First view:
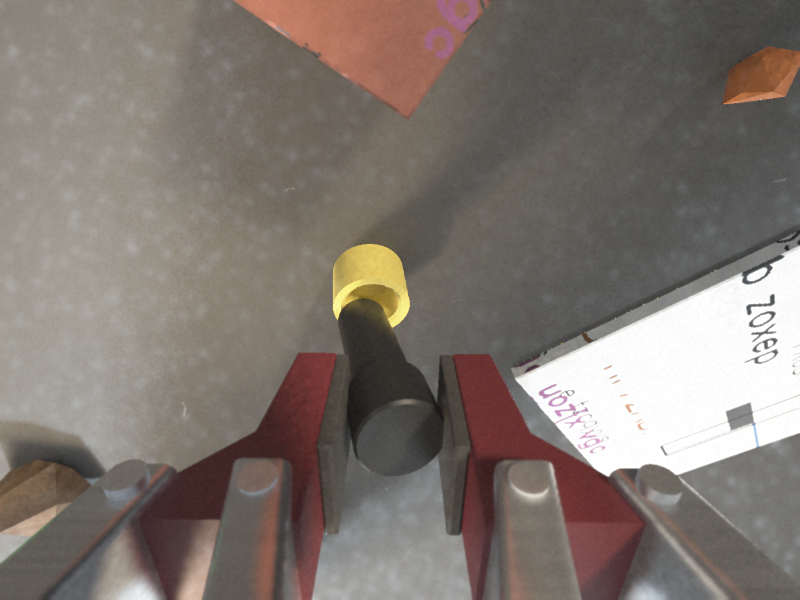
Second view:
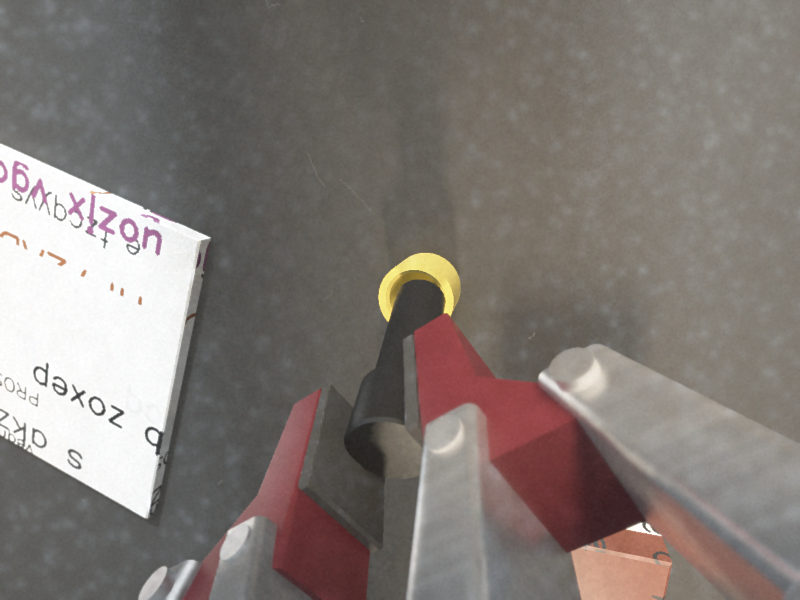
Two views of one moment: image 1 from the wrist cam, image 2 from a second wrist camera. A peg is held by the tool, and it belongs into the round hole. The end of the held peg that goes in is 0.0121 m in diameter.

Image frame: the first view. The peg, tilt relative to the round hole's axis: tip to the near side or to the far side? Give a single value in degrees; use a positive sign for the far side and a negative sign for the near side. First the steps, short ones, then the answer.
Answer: If it were straight, the peg would be seen about 46° from end-on
It's seen about 28° from end-on
Its back end leans 46 - 28 = 18° to the near side, so its tip points to the far side
So: 18
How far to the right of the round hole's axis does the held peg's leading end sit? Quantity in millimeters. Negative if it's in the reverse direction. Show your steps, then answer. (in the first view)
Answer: Tip at (361, 318), round hole at (371, 307)
Gap along the axis ≈ 3.9 mm
Pushed straight in, it lands at (360, 308)
Its miss has a component of 11.1 px left
Scale that way ≈ 3.89 px/mm
Offset = 11.1 / 3.89 = 2.9 mm
So: -2.9
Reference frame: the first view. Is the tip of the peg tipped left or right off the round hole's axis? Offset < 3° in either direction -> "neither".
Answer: Left
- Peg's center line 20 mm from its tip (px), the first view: (375, 361)
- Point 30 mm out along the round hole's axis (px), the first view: (382, 407)
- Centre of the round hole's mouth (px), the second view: (415, 300)
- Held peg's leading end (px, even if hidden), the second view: (420, 298)
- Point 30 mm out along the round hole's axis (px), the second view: (380, 342)
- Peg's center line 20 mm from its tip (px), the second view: (409, 352)
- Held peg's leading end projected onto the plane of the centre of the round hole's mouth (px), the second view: (424, 294)
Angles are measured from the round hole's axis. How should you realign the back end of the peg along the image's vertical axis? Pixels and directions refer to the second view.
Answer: Tilt it up
